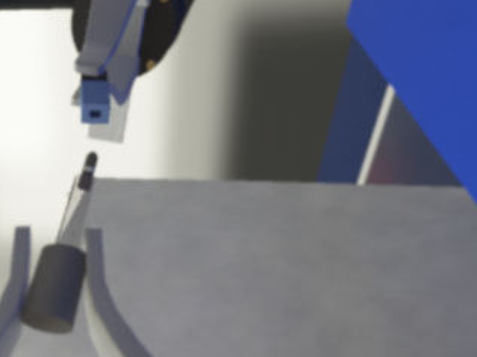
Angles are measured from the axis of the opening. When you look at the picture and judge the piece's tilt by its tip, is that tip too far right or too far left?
The tip is too far right.
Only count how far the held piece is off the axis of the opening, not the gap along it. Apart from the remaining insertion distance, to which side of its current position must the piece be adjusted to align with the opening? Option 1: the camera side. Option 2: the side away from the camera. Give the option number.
2
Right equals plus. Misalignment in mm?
-1.4 mm
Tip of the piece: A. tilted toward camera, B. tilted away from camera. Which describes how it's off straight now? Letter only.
B
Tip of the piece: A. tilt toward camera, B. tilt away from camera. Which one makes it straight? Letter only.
A
